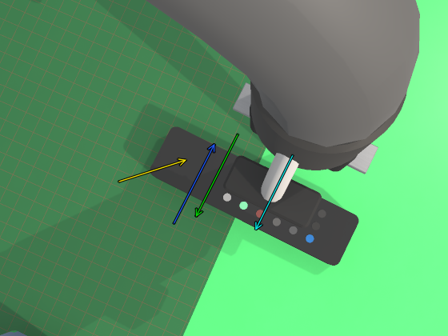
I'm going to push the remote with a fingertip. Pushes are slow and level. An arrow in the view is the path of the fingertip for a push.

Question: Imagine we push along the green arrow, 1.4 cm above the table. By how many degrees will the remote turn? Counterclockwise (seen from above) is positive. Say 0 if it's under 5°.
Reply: 39
